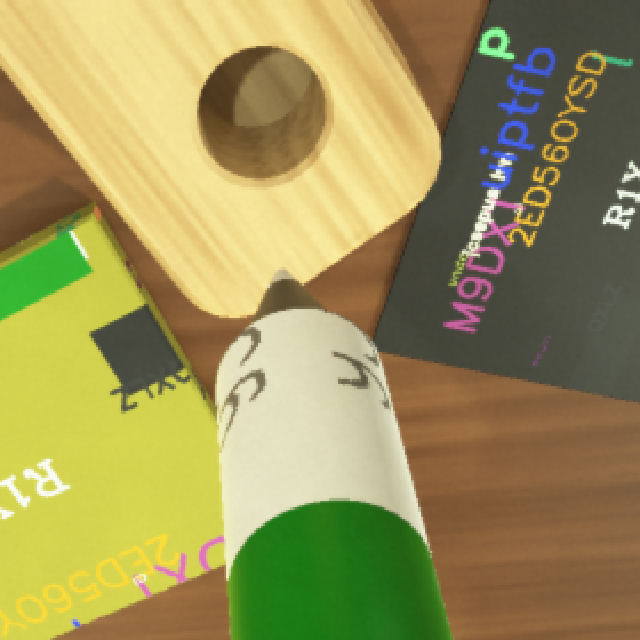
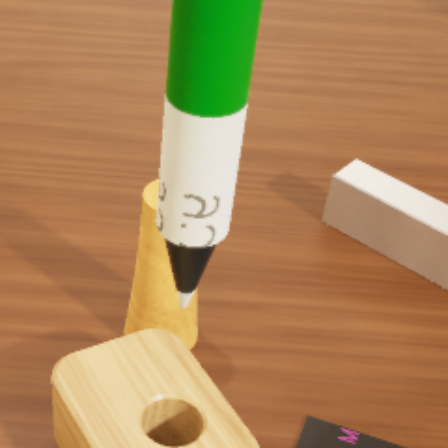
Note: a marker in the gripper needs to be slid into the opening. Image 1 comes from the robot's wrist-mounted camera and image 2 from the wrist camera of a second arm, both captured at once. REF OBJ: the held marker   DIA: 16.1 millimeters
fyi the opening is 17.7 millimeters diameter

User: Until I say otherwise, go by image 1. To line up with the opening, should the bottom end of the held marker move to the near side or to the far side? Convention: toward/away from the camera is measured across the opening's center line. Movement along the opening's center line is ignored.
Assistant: near side

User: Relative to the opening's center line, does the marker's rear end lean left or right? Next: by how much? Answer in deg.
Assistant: 0°
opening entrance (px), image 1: [261, 117]
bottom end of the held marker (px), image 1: [281, 275]
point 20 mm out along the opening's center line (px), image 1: [270, 171]
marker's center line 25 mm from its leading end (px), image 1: [299, 387]
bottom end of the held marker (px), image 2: [183, 305]
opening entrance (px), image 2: [172, 419]
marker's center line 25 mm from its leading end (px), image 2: [192, 222]
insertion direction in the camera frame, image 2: [-0.04, 0.66, 0.75]
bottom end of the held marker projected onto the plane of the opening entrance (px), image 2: [170, 425]
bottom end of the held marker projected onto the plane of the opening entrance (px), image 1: [258, 132]
